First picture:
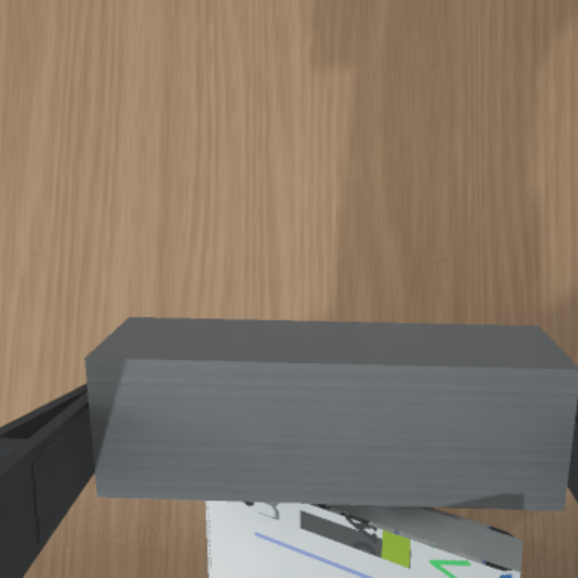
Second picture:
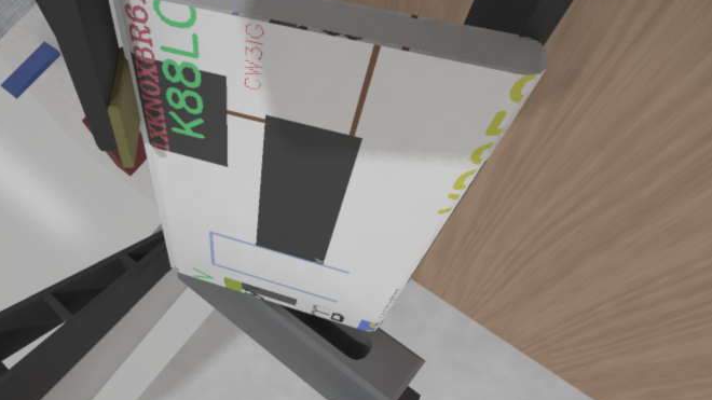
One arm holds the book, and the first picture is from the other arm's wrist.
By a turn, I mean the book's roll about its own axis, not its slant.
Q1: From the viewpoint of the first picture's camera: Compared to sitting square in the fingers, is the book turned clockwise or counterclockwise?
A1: counterclockwise
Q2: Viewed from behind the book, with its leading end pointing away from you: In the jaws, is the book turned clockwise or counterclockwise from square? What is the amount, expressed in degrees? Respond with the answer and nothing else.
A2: clockwise, 20 degrees
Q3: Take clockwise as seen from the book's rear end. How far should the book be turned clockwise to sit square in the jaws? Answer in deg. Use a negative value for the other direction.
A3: -20
